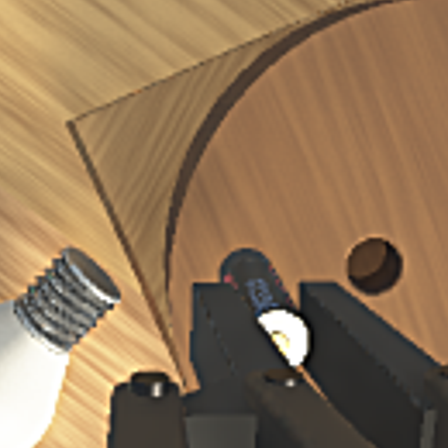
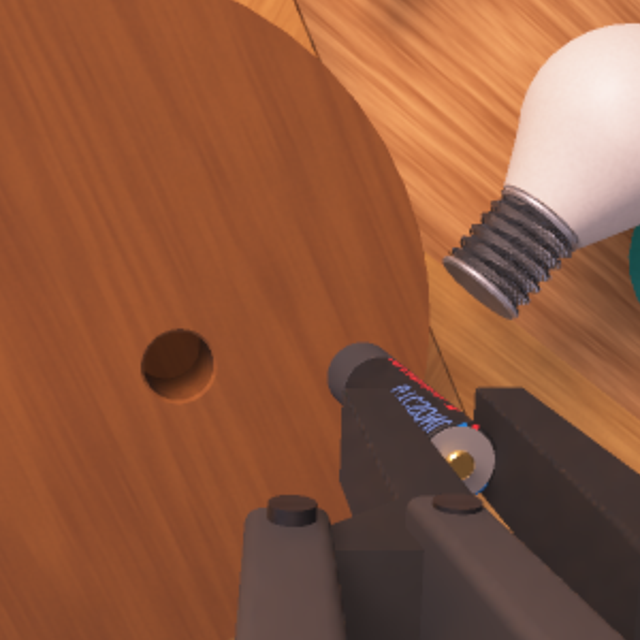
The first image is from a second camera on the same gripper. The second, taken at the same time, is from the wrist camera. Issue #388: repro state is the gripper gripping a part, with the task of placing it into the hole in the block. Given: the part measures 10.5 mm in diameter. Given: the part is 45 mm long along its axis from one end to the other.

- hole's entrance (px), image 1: (374, 266)
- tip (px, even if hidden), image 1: (245, 275)
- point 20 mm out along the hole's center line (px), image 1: (397, 290)
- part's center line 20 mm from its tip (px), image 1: (258, 302)
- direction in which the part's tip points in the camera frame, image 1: [0.09, -0.24, 0.97]
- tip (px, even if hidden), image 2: (359, 374)
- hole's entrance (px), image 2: (179, 366)
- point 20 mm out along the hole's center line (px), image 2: (199, 400)
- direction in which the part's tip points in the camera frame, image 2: [-0.11, -0.26, 0.96]
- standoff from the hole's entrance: 9 mm
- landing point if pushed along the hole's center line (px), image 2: (344, 360)
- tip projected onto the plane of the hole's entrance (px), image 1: (240, 264)
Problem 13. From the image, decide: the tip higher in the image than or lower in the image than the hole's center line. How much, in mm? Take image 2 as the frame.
0 mm
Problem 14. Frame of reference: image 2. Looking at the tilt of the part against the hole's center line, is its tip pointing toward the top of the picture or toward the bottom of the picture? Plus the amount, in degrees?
0.0 degrees
